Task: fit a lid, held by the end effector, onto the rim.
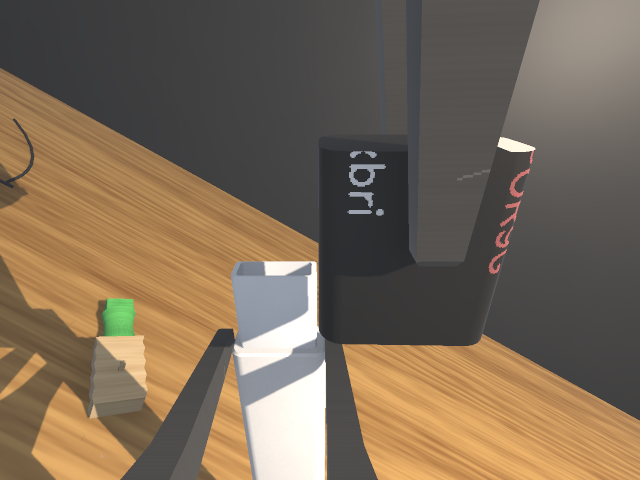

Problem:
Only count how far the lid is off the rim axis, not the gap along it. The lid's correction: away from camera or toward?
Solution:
Away from the camera.
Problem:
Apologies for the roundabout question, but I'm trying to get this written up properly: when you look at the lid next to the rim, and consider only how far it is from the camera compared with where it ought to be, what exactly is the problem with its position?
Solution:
It's too close to the camera
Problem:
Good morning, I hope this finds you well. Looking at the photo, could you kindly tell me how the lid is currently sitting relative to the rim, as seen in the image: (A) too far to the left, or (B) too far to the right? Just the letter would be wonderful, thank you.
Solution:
B
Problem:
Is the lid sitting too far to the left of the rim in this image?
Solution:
No
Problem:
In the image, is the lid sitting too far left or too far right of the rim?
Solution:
Right
